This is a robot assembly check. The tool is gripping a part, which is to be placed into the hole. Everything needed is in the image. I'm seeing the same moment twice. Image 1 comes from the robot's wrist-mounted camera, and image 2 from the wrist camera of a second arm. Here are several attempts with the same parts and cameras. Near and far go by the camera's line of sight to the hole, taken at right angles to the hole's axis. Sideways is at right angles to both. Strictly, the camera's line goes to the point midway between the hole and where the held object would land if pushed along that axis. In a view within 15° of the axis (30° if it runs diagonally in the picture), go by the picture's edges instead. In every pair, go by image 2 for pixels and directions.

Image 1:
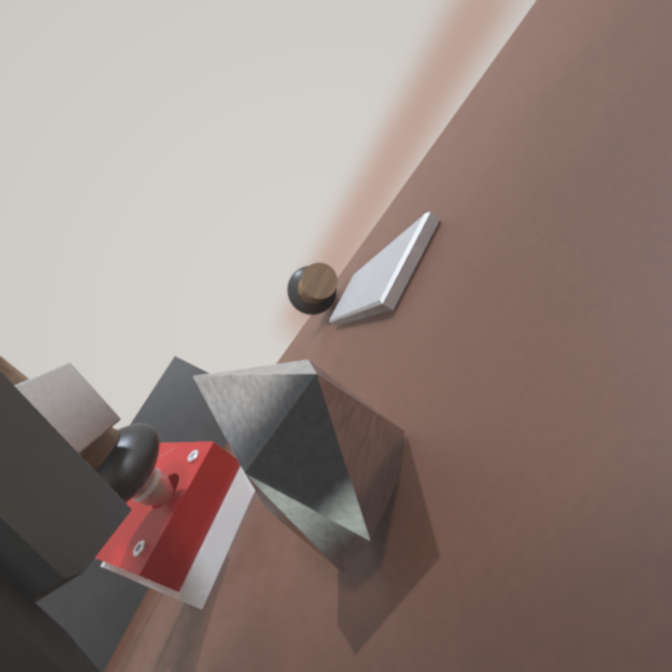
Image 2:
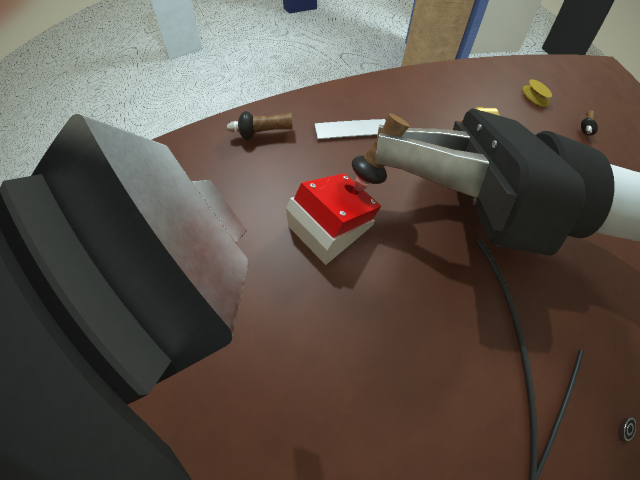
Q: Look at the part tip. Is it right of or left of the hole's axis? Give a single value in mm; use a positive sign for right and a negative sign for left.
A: 3.5
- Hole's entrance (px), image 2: (351, 189)
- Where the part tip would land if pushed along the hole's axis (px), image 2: (357, 190)
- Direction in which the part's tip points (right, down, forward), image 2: [-0.40, 0.69, 0.60]

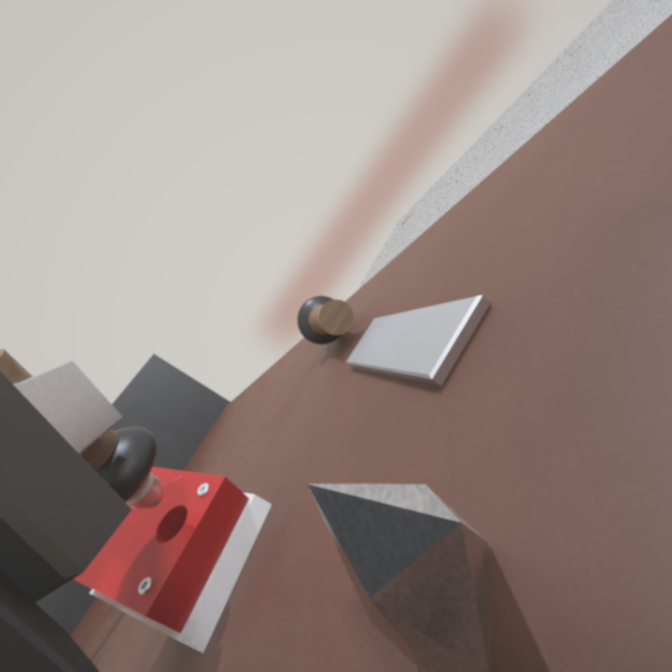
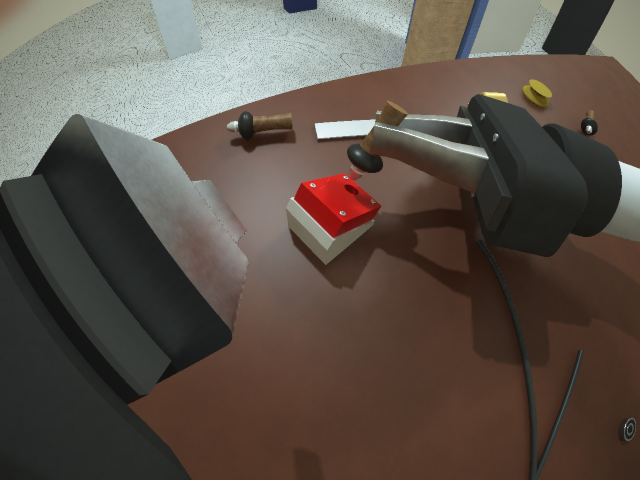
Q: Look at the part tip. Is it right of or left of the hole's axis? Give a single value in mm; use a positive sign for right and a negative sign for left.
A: -3.7
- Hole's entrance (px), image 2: (351, 189)
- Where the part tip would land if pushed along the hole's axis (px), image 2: (347, 187)
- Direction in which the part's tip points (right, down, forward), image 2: [-0.43, 0.68, 0.59]

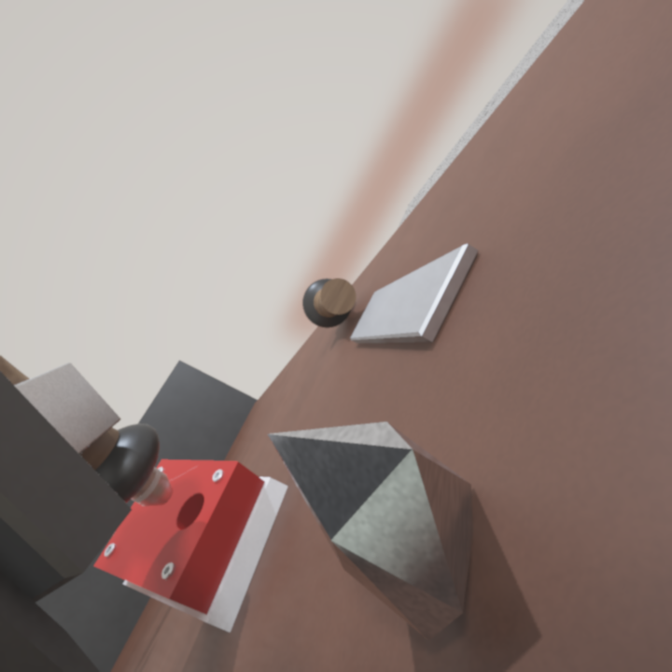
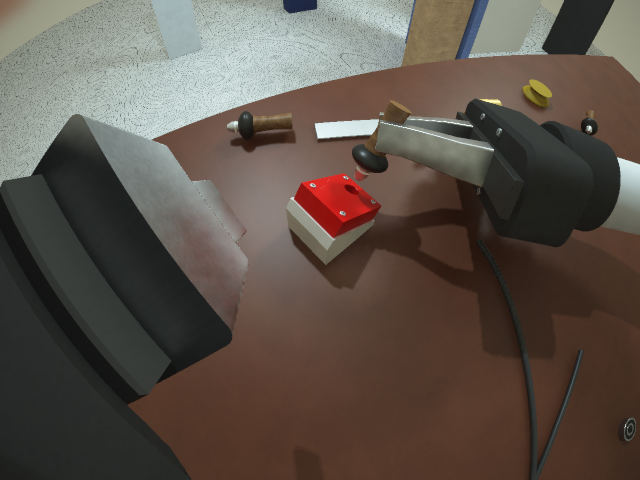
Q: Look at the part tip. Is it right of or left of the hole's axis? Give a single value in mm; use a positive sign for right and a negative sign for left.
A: 0.0
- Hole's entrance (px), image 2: (351, 189)
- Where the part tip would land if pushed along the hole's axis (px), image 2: (351, 189)
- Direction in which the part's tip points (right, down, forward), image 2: [-0.40, 0.69, 0.60]

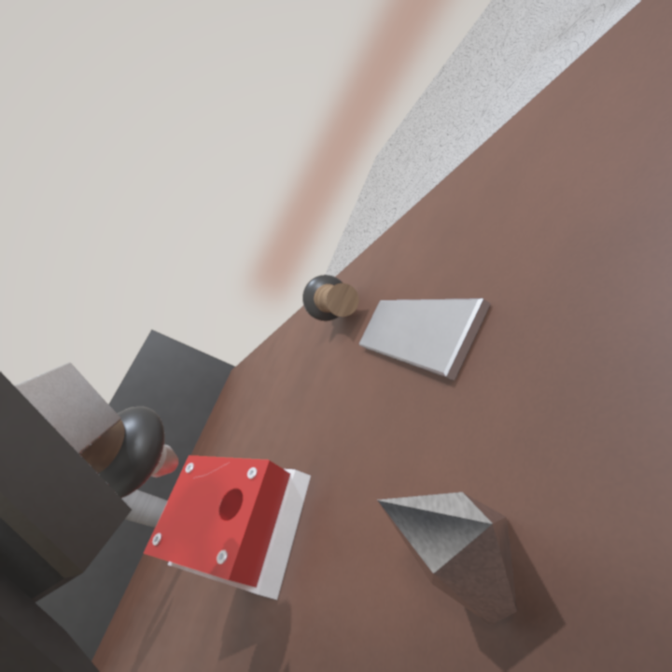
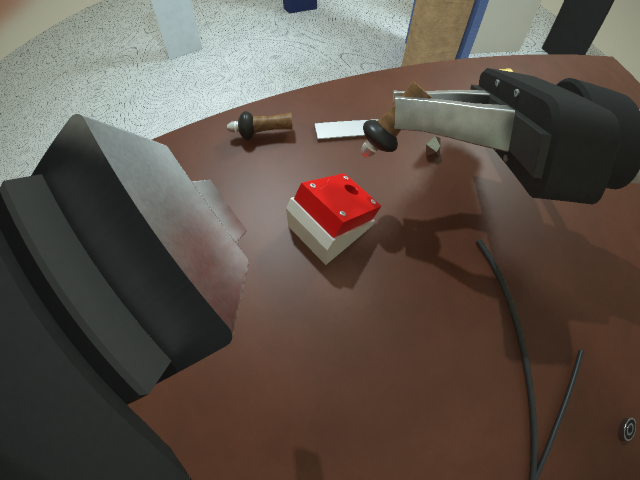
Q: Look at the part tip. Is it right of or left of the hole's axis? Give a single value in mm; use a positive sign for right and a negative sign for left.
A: -4.9
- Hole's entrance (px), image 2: (351, 189)
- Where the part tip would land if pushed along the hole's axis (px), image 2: (345, 186)
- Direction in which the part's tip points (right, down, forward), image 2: [-0.56, 0.61, 0.56]

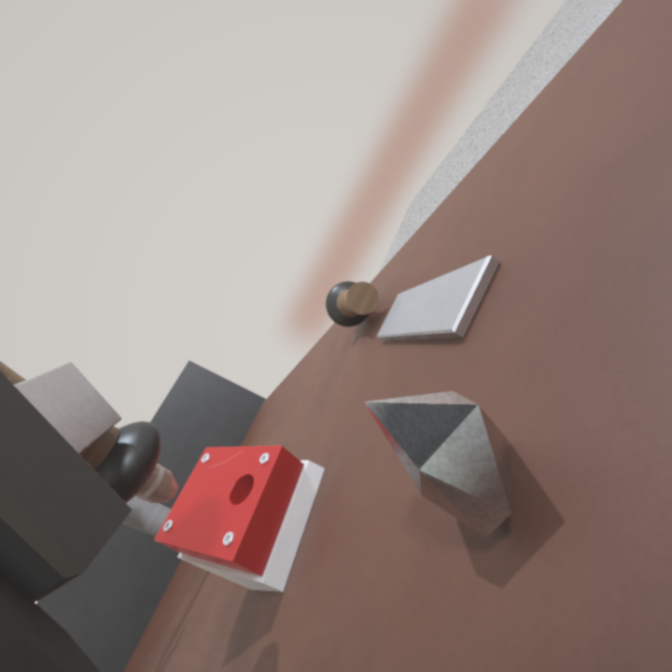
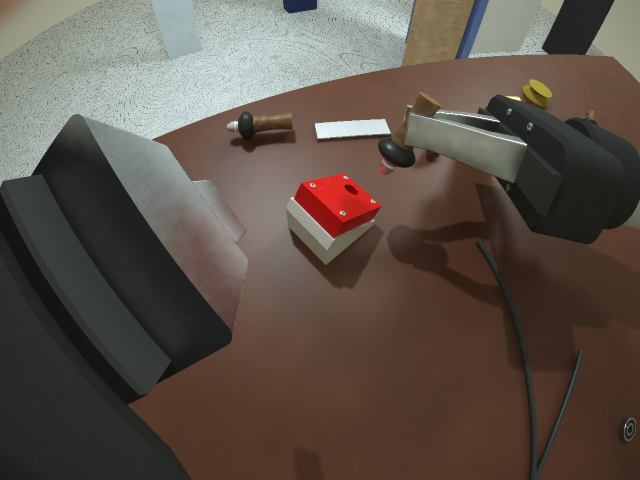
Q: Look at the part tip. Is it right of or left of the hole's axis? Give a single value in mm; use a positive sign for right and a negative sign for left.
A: 12.6
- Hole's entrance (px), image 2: (351, 189)
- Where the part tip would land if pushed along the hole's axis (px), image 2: (366, 200)
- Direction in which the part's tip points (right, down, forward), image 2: [-0.39, 0.66, 0.64]

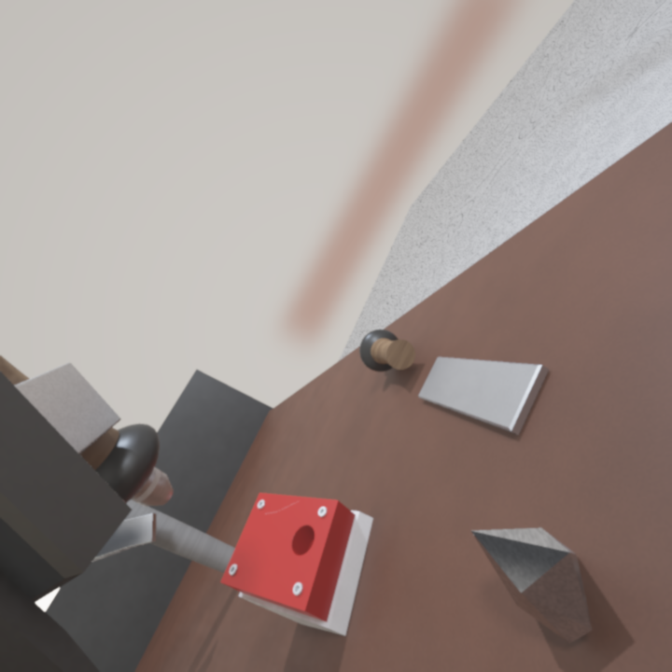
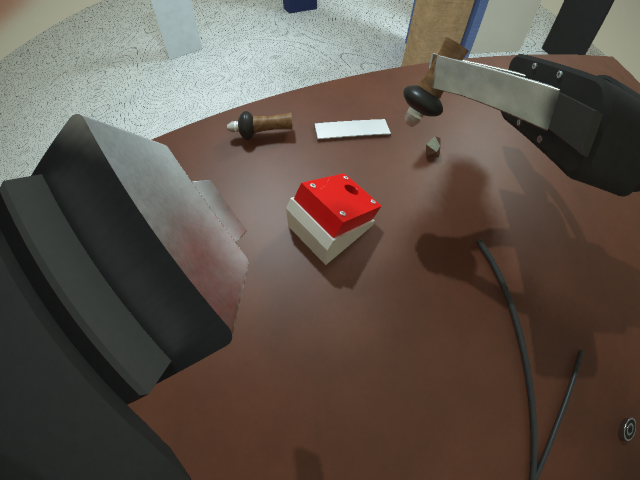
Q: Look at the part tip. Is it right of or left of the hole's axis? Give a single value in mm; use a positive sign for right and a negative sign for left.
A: 9.9
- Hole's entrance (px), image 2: (351, 189)
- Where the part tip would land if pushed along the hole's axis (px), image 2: (362, 199)
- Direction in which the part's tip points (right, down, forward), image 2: [-0.40, 0.69, 0.60]
